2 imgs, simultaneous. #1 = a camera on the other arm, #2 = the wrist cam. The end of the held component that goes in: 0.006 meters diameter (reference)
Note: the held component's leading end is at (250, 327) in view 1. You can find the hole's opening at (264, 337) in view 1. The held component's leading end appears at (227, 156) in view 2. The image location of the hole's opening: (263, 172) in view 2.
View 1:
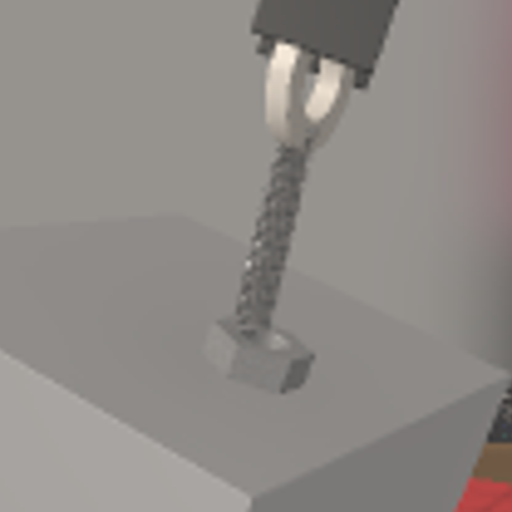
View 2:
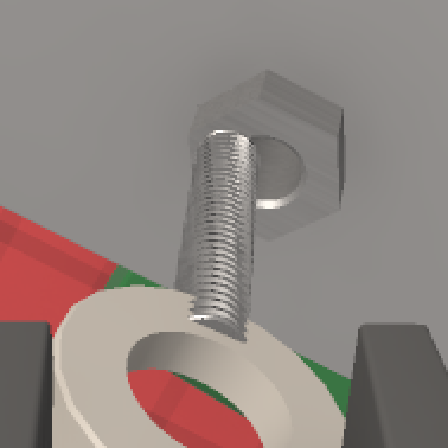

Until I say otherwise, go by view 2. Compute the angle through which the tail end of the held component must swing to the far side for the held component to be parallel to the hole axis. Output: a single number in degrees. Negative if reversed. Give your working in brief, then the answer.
If it were straight, the held component would be seen about 33° from end-on
It's seen about 27° from end-on
Its tail end leans 33 - 27 = 6° to the near side, so its leading end points to the far side
Answer: 6

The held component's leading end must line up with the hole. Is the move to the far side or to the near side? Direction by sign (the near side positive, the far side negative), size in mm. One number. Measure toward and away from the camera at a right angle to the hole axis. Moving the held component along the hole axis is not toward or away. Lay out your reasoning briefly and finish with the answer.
View 2: leading end at (227, 156), hole at (263, 172)
View 1: leading end at (250, 327), hole at (264, 337)
Let g be the gap along the axis, d the offset away from view 2's camera, and s the offset to the right in view 2
s ≈ -3.7 mm
In view 2 it looks -0.5 mm out along the axis: 0.55 g + 0.83 d + 0.02 s = -0.5
In view 1 it looks 0.7 mm out along the axis: 0.95 g - 0.06 d + 0.29 s = 0.7
Solving: g = 1.8 mm, d = -1.7 mm
Answer: -1.7
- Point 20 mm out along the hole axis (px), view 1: (309, 213)
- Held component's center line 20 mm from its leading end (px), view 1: (283, 194)
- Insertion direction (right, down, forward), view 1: [-0.31, 0.92, 0.23]
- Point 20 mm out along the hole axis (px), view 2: (227, 304)
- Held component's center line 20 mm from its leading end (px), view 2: (214, 271)
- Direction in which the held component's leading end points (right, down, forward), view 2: [0.11, -0.49, 0.86]
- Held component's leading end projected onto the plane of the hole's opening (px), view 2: (230, 146)
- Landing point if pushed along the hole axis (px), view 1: (246, 338)

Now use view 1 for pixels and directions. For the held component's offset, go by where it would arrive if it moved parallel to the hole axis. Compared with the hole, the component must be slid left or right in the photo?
Right
